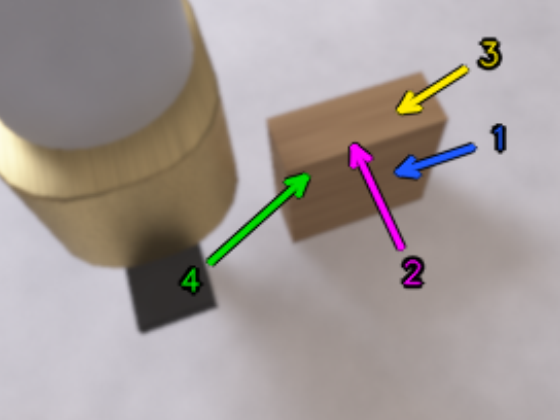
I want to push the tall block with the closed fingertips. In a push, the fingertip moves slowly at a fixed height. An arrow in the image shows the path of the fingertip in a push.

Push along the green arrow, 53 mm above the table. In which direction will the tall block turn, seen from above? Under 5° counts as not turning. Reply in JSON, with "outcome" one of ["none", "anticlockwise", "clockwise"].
{"outcome": "none"}
